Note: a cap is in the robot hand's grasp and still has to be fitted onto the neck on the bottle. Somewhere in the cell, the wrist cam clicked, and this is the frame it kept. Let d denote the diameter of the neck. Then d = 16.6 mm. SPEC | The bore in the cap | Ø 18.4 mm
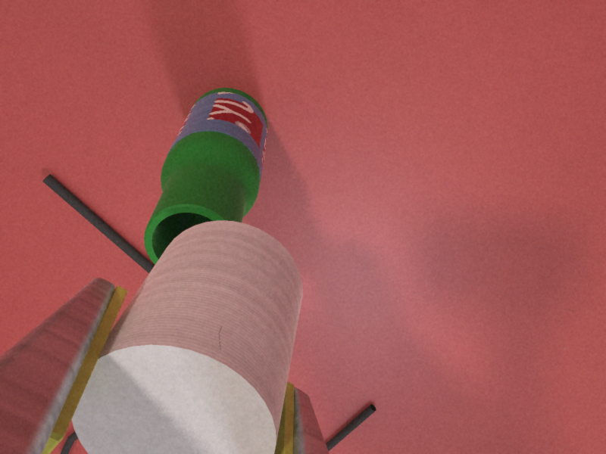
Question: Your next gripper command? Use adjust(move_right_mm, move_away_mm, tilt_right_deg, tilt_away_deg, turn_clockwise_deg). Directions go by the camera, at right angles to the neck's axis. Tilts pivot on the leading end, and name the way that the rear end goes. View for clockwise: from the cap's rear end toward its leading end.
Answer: adjust(-8.1, 3.7, 7, 3, 0)
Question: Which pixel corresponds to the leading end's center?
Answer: [230, 285]
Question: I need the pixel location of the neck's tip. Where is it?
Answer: [190, 245]
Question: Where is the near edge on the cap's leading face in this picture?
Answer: [248, 223]
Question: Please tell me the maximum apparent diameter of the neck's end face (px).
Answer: 94 px
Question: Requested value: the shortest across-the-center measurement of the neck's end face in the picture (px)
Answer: 76 px
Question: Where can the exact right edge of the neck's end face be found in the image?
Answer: [235, 256]
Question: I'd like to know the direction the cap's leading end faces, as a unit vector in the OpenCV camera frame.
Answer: [0.10, -0.43, 0.90]
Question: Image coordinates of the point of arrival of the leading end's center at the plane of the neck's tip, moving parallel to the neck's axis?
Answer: [239, 239]
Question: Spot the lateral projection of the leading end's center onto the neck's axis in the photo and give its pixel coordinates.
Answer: [175, 292]
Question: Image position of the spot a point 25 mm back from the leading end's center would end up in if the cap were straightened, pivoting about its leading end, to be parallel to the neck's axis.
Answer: [207, 412]
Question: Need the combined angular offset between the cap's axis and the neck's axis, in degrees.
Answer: 7.5°
